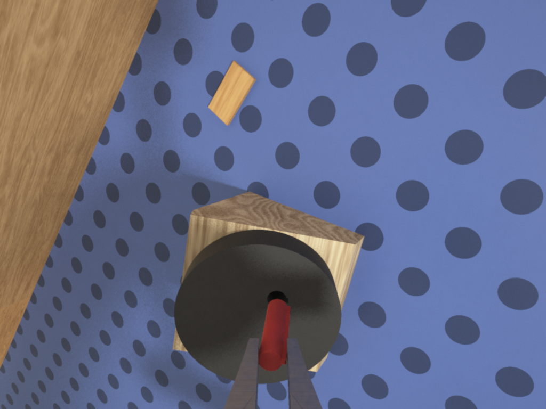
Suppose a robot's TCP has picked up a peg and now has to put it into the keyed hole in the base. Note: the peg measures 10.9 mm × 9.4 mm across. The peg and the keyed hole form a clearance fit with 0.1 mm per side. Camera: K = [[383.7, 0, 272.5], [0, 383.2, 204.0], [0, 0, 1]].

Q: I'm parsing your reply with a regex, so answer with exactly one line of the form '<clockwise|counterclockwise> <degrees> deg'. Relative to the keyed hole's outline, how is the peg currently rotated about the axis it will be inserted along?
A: counterclockwise 11 deg

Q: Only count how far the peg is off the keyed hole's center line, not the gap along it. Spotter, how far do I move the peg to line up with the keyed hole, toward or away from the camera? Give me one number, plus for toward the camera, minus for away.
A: -1.5 mm

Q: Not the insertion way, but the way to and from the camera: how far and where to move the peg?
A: 1.5 mm farther from the camera

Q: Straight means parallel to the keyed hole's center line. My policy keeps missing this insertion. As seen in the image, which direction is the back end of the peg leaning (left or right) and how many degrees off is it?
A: Left, 5 degrees

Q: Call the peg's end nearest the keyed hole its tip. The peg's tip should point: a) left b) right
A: a

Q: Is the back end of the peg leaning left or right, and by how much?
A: Left, 5°

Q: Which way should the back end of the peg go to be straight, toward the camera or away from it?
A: Away from the camera, by 4°.

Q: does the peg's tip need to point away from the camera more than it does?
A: no
